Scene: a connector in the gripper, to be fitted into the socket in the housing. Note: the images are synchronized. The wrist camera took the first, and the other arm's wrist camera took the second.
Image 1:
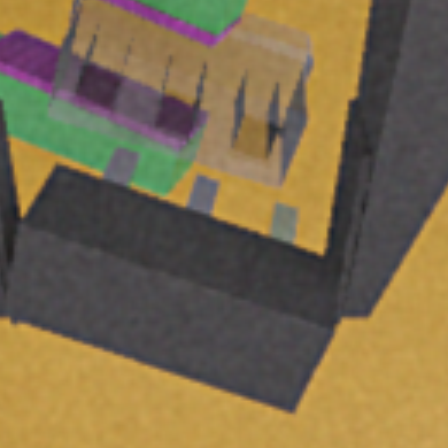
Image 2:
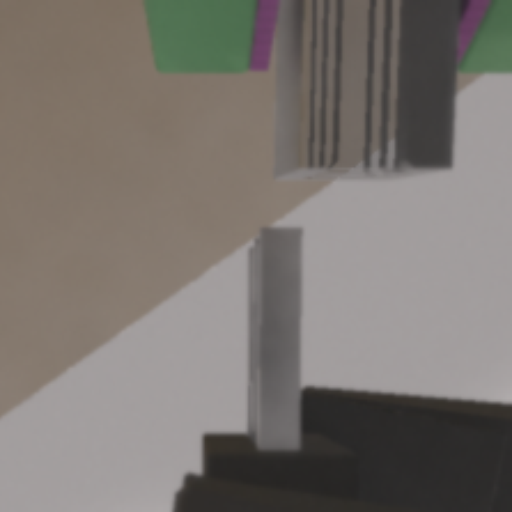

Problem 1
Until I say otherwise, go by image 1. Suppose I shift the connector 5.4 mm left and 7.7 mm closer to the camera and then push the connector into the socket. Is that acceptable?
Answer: No. Swing the connector's rear end 5° right, pivoting on its leading end. Then make that move, and guide it straight in.

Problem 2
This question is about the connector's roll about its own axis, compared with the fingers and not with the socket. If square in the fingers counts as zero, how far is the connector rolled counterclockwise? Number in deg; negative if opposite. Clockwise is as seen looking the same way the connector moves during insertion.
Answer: -16
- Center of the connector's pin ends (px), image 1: (205, 188)
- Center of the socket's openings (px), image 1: (177, 115)
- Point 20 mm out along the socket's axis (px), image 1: (165, 179)
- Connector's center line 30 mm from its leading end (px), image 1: (171, 298)
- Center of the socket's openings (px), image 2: (352, 174)
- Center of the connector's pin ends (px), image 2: (272, 239)
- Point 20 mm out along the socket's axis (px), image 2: (345, 397)
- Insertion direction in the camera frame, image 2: [0.00, -0.97, -0.26]
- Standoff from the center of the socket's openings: 5.7 mm
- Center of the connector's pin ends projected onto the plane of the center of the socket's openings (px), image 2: (274, 176)
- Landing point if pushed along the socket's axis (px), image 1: (206, 170)
